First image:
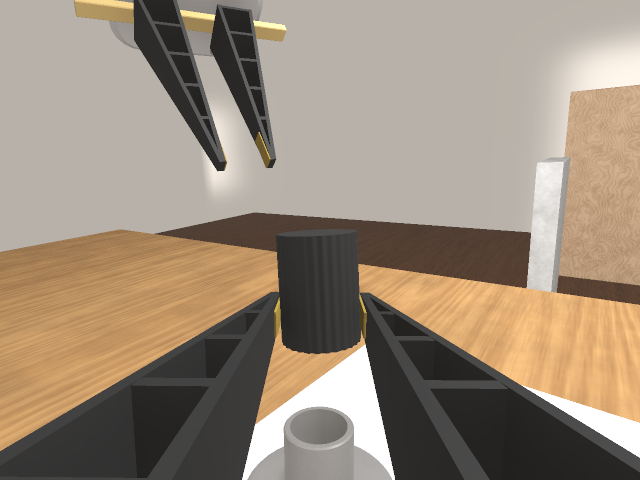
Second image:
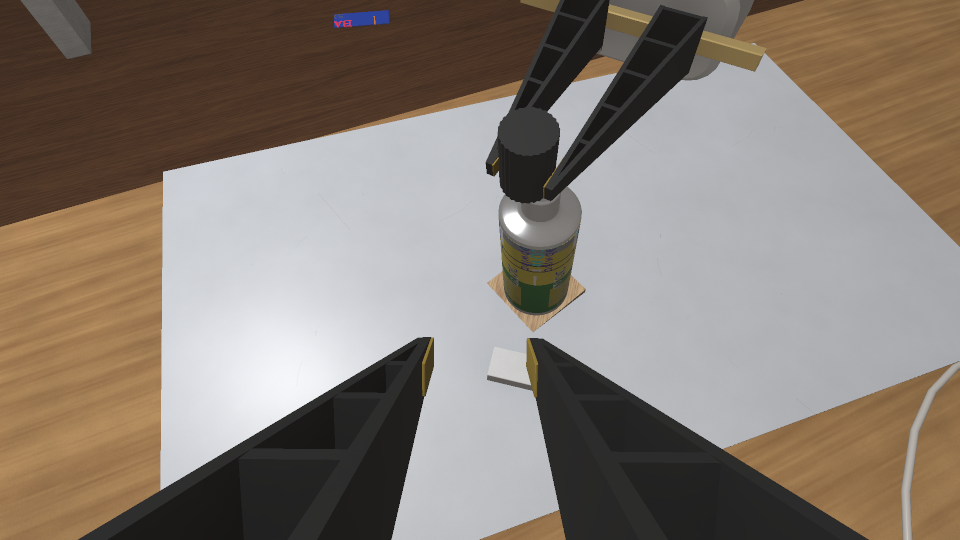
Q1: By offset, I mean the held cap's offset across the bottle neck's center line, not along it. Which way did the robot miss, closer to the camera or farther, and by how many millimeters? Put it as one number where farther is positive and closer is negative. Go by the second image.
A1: -10.8 mm
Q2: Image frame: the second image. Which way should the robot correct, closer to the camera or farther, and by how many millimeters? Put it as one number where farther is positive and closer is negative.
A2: +10.8 mm
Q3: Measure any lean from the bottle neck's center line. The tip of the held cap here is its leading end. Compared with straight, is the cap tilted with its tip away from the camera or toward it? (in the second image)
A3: It's tilted with its tip away from the camera.
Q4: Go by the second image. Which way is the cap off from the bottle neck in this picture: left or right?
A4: left
